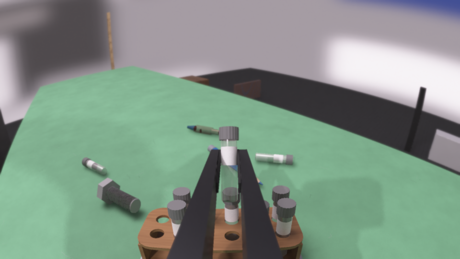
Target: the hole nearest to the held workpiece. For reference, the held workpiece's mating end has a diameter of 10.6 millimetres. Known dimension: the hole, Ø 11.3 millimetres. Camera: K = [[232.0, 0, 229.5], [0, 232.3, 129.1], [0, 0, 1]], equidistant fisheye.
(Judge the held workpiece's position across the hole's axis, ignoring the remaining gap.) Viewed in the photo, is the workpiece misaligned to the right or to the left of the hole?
Left
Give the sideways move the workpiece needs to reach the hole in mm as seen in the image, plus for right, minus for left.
+1.5 mm
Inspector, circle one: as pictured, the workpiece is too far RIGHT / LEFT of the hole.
Left
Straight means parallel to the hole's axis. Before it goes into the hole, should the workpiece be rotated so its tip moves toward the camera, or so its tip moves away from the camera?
It should be rotated so its tip moves away from the camera.
